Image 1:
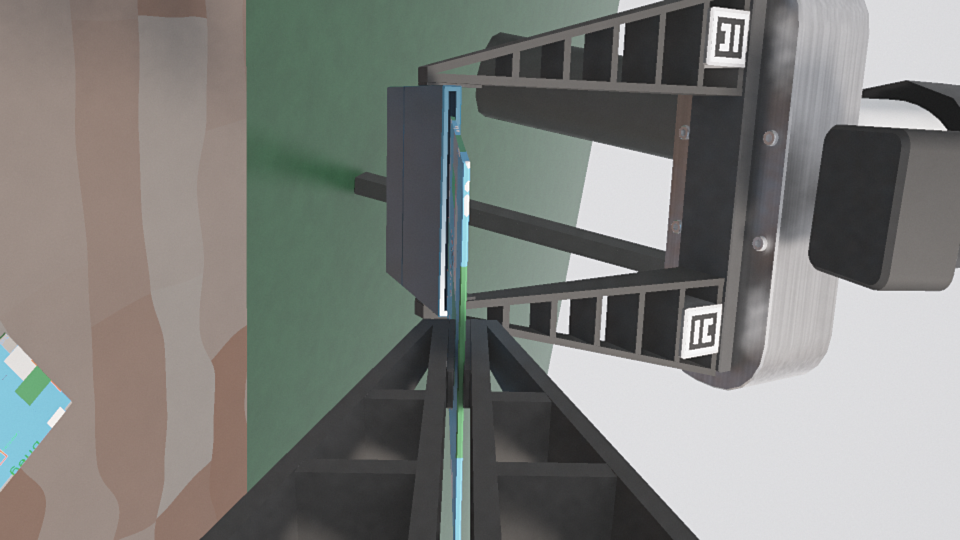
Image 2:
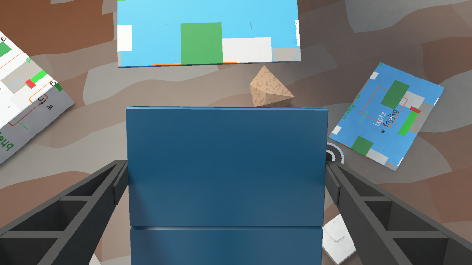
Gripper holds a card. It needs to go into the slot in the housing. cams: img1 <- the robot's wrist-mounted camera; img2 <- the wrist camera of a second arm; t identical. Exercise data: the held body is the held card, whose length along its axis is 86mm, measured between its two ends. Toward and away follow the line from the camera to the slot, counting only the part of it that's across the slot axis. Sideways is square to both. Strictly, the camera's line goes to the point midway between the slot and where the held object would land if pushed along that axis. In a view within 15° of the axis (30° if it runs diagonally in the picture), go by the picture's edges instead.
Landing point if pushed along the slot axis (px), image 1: (434, 225)
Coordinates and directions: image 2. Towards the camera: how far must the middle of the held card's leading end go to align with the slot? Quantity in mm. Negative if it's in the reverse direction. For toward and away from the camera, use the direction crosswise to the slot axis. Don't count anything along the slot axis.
+4.0
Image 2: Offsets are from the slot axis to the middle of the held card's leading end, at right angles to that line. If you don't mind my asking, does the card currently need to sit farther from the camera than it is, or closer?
closer
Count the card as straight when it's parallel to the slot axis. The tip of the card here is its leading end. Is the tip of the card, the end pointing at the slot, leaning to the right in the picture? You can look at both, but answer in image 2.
Yes
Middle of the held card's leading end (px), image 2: (210, 64)
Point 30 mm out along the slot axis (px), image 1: (493, 221)
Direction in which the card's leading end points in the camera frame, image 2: [0.04, 0.99, -0.14]
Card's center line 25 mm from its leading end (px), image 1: (452, 258)
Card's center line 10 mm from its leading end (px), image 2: (209, 32)
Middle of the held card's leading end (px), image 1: (450, 233)
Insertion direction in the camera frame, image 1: [-0.35, -0.20, 0.92]
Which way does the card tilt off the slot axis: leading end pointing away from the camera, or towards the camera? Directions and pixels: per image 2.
Towards
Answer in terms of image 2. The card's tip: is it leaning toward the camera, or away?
toward
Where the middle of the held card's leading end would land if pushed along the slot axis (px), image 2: (210, 106)
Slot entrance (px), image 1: (450, 204)
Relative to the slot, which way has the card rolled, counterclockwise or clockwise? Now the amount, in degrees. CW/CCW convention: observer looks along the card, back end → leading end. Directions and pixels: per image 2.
1 deg counterclockwise
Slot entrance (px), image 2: (227, 107)
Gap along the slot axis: 12.3 mm
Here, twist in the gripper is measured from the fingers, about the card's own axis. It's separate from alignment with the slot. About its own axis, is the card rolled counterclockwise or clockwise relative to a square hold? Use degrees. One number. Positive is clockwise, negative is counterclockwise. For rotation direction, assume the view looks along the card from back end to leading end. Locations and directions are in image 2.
0
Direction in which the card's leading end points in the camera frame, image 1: [-0.06, -0.25, 0.97]
